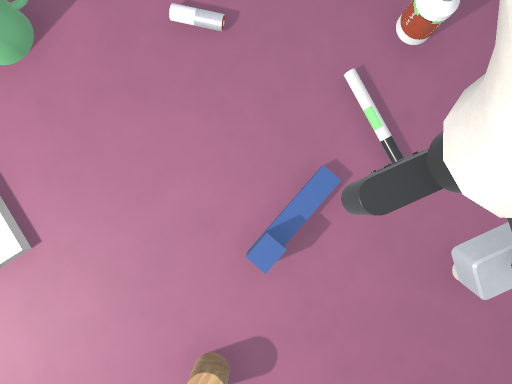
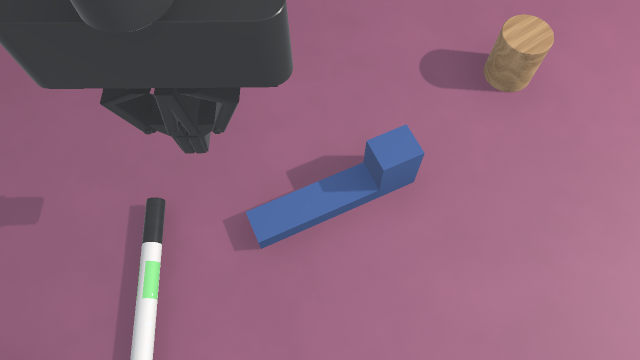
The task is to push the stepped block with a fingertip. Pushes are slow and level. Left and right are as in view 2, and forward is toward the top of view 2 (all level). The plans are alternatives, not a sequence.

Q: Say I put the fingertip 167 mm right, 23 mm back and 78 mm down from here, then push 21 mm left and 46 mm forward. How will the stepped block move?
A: It slides, and turns counterclockwise by about 15° (seen from above).

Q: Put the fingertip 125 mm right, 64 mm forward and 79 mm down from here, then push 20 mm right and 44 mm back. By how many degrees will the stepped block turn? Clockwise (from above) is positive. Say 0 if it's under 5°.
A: 23

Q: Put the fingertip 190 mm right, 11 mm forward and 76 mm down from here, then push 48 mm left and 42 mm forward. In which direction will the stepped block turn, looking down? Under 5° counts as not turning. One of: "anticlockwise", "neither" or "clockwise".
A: anticlockwise

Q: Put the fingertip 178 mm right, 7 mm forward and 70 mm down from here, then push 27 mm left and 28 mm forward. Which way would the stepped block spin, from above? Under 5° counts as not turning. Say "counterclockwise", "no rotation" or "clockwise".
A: counterclockwise

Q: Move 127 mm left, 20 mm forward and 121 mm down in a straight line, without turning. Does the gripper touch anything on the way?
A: Yes

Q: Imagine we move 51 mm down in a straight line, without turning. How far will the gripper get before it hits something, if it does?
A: All the way
